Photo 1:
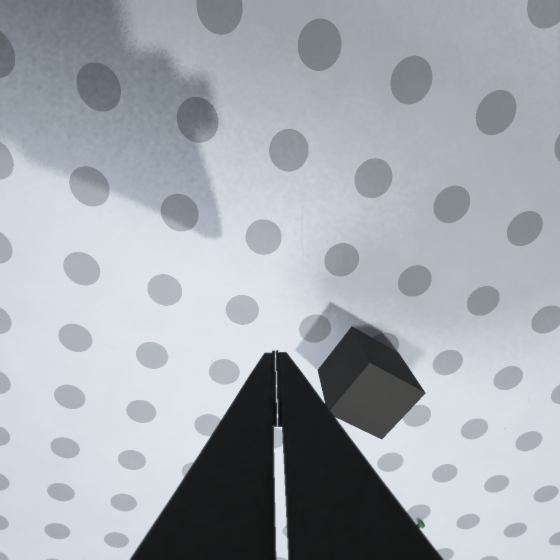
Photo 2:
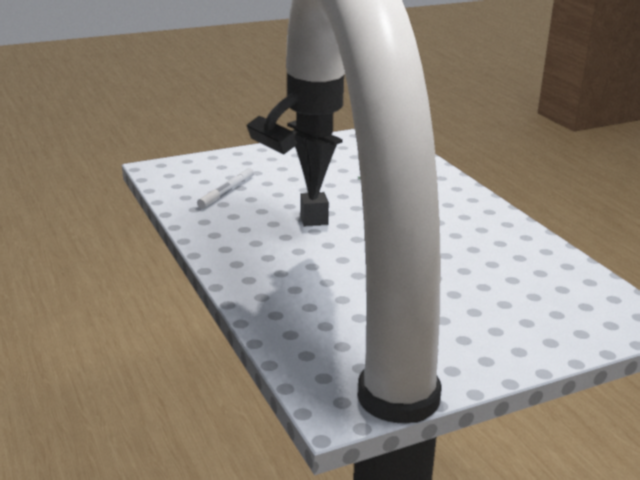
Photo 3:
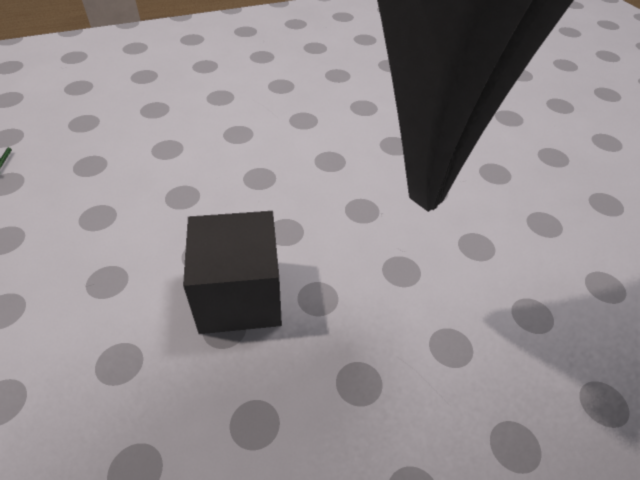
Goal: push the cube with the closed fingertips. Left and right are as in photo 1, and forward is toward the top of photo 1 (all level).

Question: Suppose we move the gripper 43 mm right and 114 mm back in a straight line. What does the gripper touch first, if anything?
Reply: Nothing
